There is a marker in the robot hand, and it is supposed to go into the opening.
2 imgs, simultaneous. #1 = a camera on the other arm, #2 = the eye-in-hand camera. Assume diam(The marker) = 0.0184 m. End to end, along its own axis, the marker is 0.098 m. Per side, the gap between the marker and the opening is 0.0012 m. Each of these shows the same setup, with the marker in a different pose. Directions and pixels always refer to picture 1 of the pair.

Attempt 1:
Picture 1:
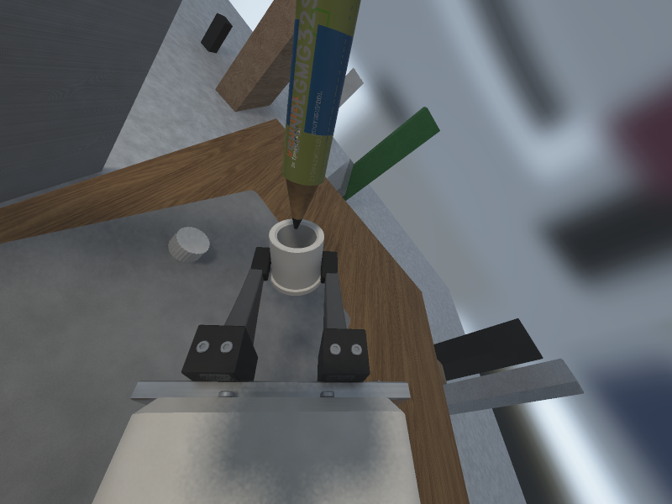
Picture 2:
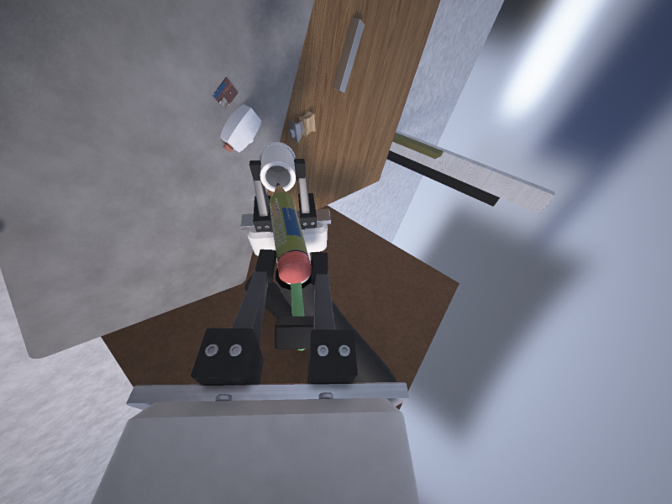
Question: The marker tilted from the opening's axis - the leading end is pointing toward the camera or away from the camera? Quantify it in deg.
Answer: 1.8° toward
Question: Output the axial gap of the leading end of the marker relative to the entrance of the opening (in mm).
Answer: 5.3

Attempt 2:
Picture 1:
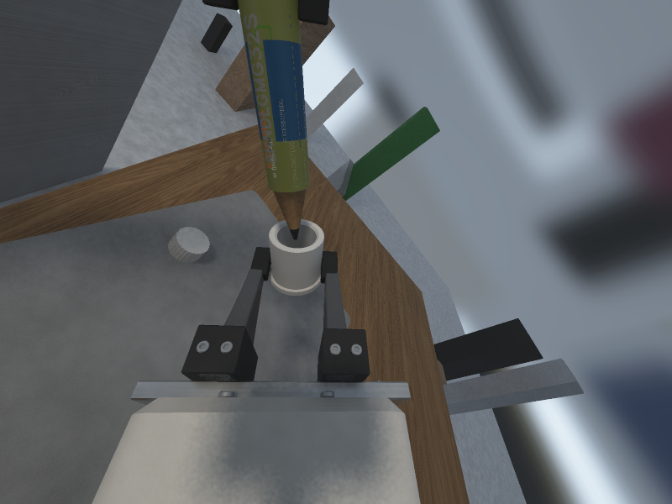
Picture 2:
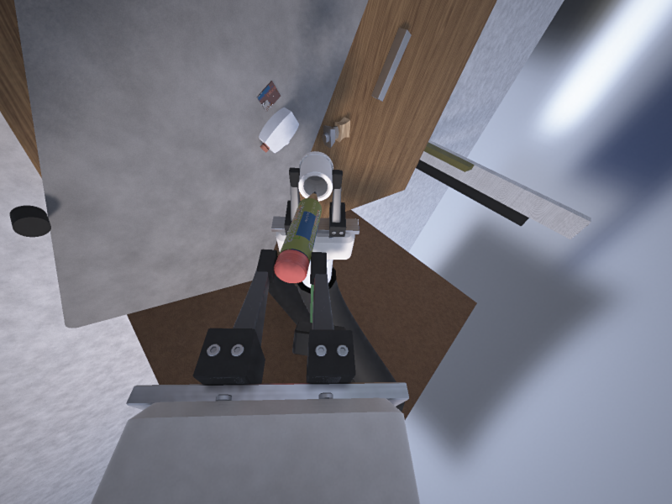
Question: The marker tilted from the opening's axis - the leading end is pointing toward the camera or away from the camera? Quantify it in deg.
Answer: 8.8° toward
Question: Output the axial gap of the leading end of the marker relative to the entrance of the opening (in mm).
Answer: 0.3
